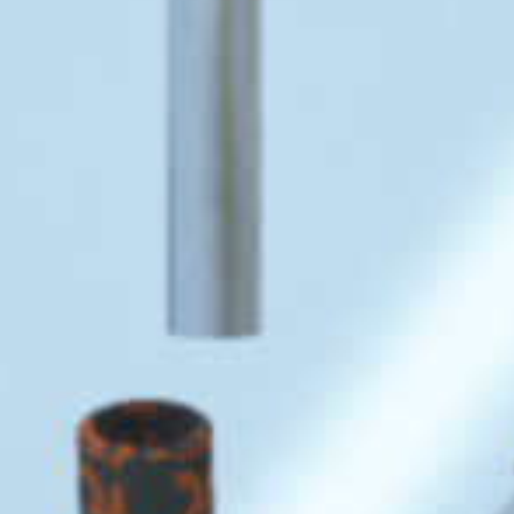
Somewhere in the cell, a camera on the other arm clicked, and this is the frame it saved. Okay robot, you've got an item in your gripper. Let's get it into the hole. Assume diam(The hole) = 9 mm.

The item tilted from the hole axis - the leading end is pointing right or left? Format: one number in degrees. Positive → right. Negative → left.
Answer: -1
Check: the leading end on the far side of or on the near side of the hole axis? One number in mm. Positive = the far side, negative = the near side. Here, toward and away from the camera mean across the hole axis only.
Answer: -2.0
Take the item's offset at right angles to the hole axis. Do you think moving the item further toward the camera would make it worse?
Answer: Yes
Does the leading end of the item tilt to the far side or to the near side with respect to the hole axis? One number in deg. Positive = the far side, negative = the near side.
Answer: -13
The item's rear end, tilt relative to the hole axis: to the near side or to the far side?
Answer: far side
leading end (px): (214, 332)
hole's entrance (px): (144, 424)
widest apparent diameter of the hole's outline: 108 px
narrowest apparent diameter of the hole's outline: 45 px
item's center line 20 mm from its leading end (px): (214, 81)
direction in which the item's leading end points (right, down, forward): [0.00, 1.00, 0.04]
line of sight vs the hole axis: 65 degrees
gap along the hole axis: 8.8 mm
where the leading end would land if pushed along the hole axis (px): (215, 433)
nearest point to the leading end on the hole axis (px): (143, 324)
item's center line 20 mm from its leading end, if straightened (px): (213, 88)
